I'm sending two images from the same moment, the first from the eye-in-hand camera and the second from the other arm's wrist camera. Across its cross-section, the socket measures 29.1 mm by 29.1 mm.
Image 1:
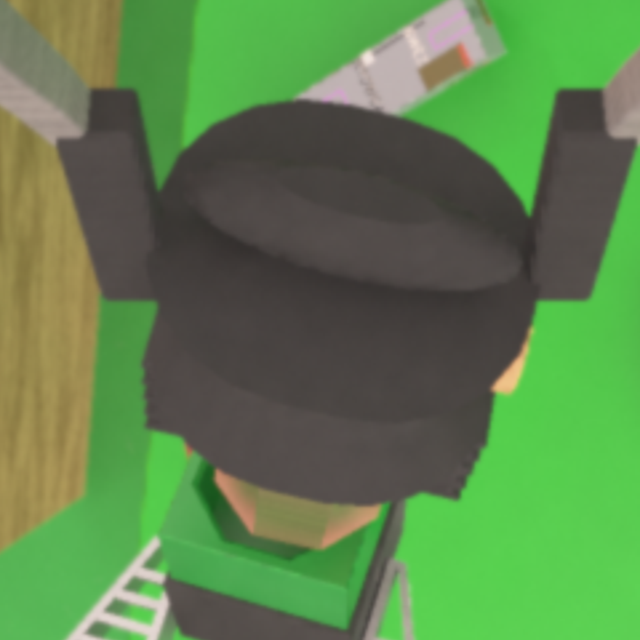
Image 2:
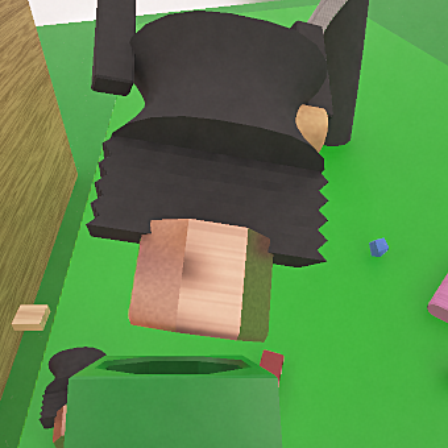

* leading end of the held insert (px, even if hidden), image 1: (302,472)
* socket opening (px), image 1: (283,477)
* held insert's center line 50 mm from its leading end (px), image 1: (335,311)
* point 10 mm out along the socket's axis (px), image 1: (280,449)
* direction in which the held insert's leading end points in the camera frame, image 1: [-0.13, 0.32, 0.94]
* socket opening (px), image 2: (173,363)
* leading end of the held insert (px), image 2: (193,332)
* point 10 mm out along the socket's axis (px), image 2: (173,314)
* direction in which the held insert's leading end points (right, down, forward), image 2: [-0.13, 0.95, -0.30]
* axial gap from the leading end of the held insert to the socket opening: 6 mm
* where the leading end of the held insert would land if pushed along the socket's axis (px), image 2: (194,364)
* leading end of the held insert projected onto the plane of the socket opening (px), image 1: (303,489)
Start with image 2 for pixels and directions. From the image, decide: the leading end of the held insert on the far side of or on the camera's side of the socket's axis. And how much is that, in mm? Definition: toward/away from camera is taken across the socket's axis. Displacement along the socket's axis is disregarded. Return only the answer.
camera's side, 1 mm
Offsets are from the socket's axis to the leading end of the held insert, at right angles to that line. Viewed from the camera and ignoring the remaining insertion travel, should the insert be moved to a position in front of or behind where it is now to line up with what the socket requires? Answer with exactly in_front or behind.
behind
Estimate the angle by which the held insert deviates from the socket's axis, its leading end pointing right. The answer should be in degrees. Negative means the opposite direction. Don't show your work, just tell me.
-8
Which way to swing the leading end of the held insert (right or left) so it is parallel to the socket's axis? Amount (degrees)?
right, 8°
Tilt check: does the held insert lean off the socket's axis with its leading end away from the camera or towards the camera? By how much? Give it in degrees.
0°
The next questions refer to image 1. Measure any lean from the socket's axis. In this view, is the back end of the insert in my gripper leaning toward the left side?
No
